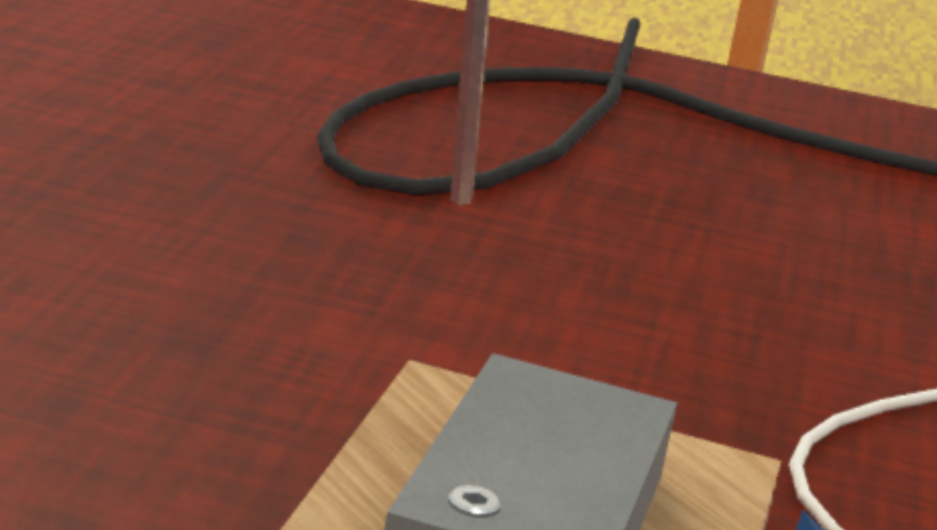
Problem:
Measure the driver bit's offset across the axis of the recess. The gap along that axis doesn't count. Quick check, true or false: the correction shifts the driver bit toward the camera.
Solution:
True
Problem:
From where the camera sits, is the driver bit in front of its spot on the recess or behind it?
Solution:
behind
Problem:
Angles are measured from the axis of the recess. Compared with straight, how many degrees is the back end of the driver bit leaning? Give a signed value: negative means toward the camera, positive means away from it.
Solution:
-18°
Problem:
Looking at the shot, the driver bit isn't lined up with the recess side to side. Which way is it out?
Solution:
Left
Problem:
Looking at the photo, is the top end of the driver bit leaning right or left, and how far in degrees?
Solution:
Left, 4°
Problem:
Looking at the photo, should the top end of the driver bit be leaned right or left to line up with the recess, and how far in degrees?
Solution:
Right, 4°
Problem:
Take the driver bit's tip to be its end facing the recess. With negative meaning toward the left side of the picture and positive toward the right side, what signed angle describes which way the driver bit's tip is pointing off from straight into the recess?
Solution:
+4°
